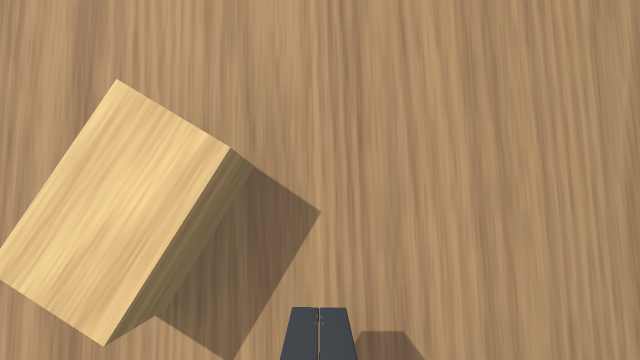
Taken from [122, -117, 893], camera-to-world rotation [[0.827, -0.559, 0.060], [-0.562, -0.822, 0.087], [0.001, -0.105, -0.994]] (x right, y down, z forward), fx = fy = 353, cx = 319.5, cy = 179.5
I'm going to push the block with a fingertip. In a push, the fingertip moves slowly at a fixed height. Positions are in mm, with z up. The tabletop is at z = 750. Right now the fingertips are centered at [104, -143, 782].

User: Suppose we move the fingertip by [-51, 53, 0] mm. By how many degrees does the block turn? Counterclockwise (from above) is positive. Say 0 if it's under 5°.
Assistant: -36

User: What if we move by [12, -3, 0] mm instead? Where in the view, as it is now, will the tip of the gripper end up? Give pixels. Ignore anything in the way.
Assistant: [355, 310]

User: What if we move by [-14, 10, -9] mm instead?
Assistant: [266, 316]

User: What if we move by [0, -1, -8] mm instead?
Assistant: [320, 319]

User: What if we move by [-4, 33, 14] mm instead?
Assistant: [238, 246]
